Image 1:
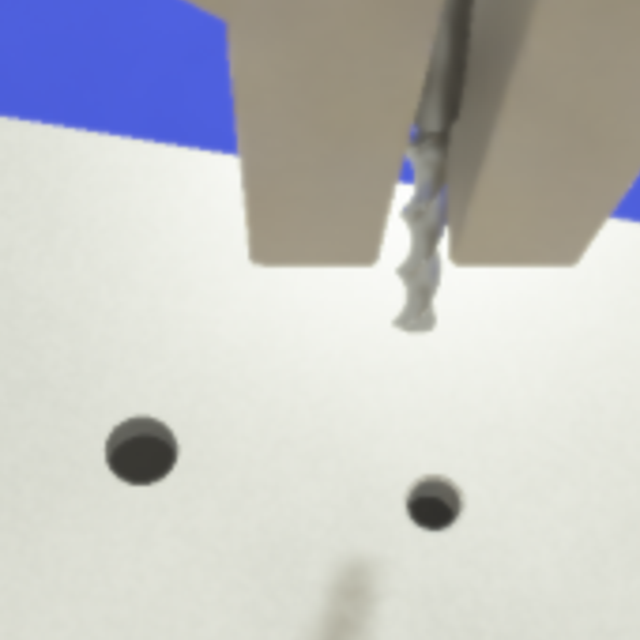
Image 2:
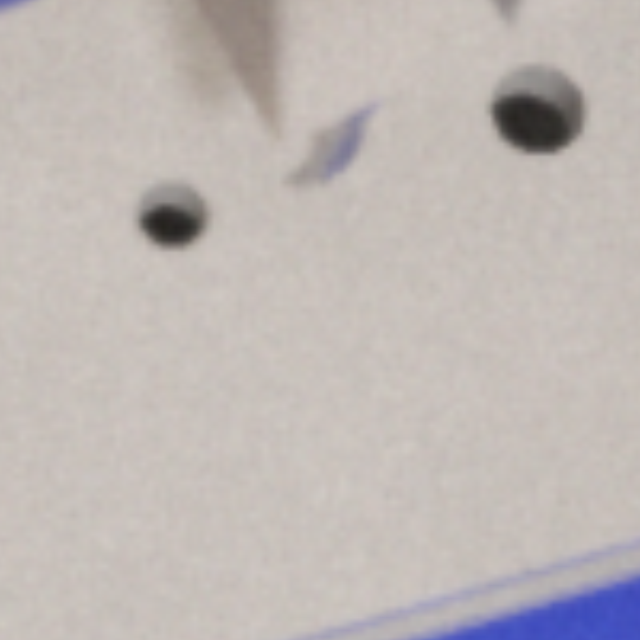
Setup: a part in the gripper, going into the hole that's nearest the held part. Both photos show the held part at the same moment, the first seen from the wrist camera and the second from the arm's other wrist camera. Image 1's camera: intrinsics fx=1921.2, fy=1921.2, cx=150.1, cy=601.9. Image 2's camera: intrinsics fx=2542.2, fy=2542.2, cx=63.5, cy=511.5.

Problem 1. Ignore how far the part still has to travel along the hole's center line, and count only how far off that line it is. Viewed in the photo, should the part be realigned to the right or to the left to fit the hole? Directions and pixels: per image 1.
Right
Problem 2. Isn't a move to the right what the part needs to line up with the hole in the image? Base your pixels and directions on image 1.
Yes
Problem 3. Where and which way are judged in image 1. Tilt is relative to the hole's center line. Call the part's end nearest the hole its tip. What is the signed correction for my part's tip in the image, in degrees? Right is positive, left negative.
-3°
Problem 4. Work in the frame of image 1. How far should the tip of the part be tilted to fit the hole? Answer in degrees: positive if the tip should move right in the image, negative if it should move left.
-3°
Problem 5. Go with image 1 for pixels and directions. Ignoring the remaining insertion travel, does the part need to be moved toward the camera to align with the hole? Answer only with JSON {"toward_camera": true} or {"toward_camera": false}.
{"toward_camera": true}
